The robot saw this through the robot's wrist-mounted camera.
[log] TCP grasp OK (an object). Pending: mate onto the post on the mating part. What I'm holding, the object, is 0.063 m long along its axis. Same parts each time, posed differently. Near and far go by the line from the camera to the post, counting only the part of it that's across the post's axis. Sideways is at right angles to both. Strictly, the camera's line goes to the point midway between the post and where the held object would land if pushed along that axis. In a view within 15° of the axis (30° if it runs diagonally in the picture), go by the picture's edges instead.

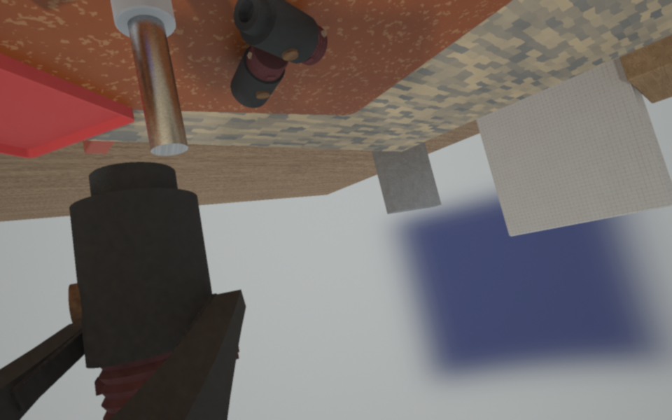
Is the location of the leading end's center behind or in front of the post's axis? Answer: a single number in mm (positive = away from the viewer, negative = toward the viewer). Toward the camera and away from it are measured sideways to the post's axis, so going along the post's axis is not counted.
-20.3
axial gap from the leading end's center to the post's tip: 13.2 mm

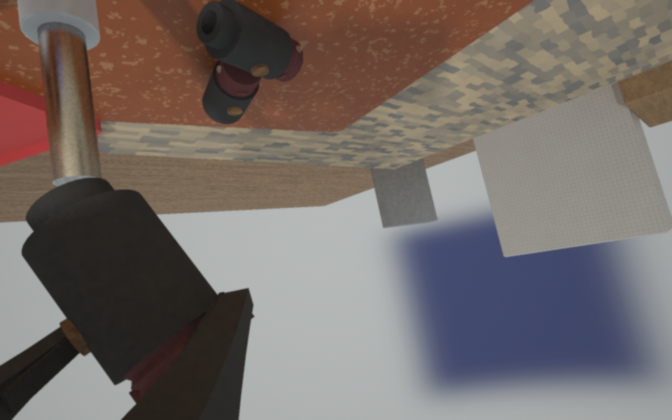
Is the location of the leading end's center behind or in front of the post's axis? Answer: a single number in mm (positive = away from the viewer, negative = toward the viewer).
-3.2
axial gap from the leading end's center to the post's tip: 6.7 mm

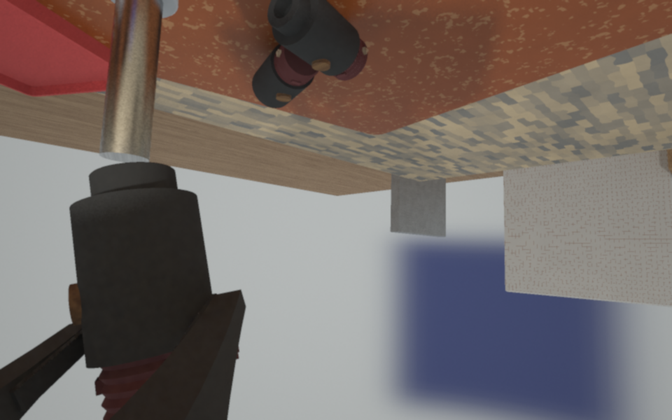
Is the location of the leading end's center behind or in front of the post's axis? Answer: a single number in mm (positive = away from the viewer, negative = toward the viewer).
2.6
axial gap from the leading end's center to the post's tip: 3.7 mm

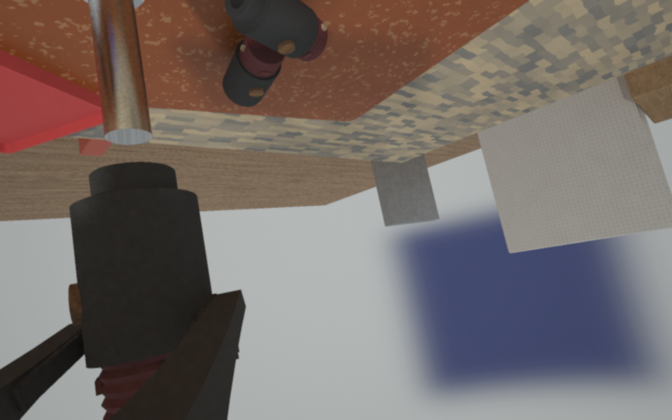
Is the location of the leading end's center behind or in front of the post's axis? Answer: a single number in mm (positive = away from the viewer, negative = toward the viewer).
0.0
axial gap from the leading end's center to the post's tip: 11.1 mm

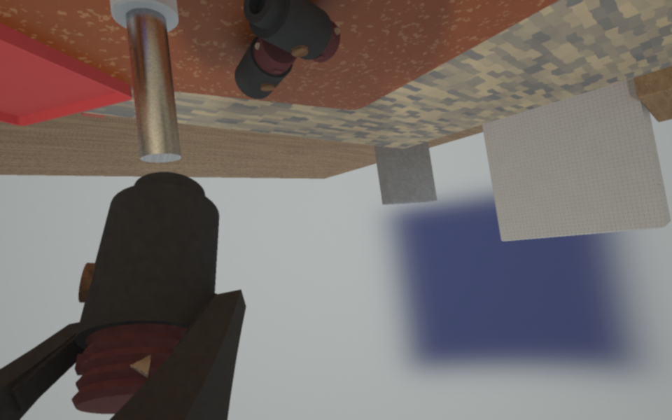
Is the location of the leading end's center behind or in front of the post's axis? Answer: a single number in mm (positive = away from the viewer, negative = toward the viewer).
2.1
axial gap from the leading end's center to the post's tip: 11.2 mm

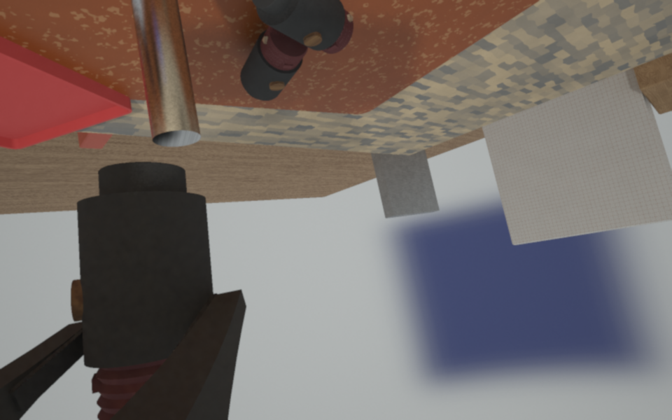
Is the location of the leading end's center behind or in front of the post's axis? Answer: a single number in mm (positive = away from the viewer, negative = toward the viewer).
9.8
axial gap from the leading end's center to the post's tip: 5.2 mm

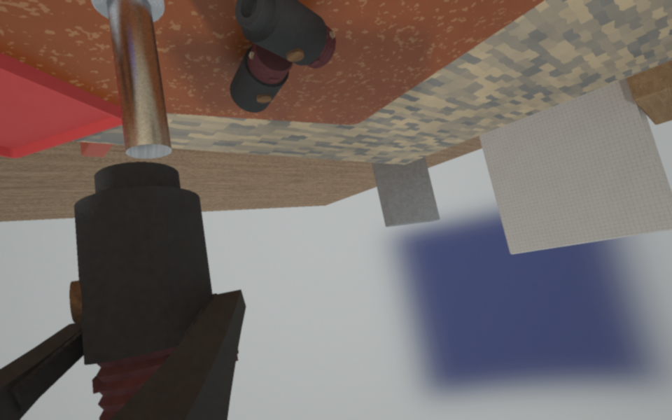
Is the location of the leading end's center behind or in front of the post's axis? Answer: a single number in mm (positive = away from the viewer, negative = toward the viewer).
2.1
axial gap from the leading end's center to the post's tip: 6.2 mm

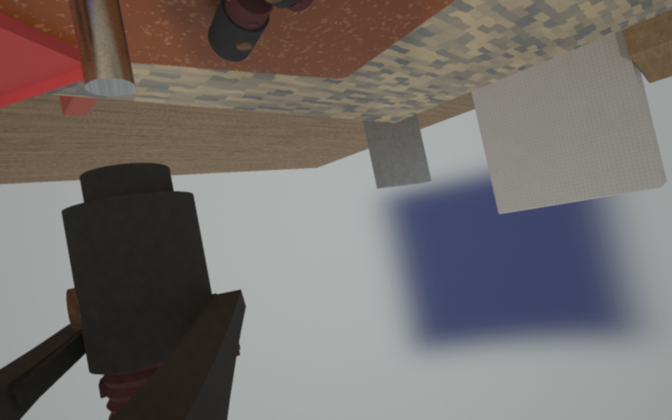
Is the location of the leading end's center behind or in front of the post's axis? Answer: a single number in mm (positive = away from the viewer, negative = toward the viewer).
-0.1
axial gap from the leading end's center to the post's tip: 24.0 mm
